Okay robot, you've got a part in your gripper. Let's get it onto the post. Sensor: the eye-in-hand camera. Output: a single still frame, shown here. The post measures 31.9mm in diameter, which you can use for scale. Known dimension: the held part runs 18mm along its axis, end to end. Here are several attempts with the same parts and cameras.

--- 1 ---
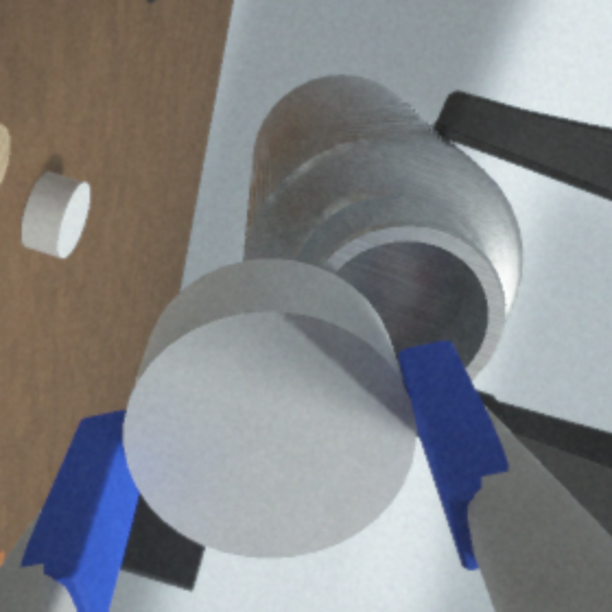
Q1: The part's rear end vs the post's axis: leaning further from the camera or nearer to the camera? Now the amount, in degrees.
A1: 0°
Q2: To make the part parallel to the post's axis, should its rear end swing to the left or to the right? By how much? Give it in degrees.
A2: 0°
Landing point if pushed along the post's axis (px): [269, 372]
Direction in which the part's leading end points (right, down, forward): [0.00, -0.36, 0.93]

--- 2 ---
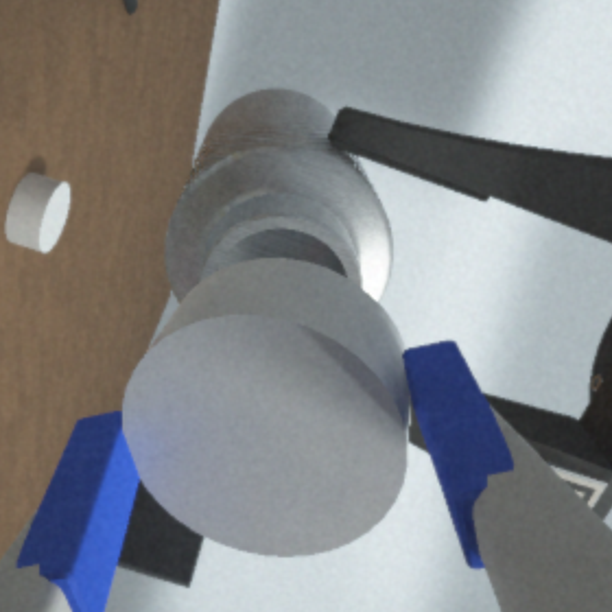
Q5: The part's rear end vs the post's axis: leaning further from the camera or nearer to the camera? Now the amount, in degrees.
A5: Further, 2°
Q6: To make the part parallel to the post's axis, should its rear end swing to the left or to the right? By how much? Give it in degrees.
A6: Right, 11°
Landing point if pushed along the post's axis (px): [281, 296]
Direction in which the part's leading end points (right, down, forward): [0.19, -0.39, 0.90]

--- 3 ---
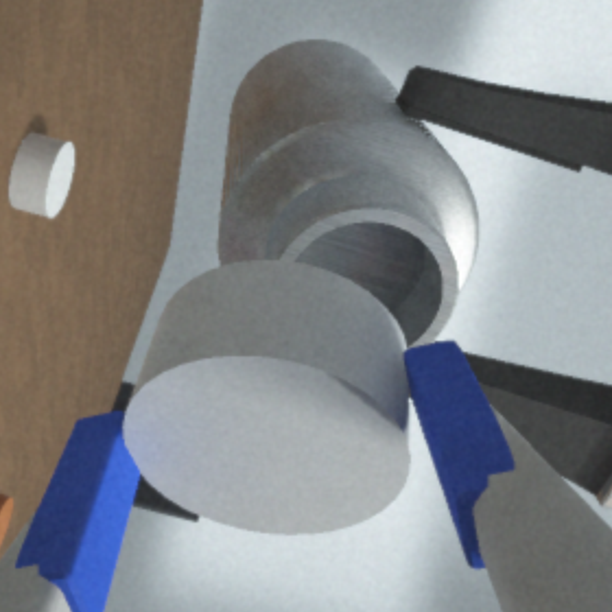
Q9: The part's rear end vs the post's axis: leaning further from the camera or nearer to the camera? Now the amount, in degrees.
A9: Further, 11°
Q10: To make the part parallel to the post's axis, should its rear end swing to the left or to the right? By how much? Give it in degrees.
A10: Right, 11°
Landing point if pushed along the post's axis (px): [277, 318]
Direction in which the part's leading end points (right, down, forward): [0.13, -0.62, 0.77]
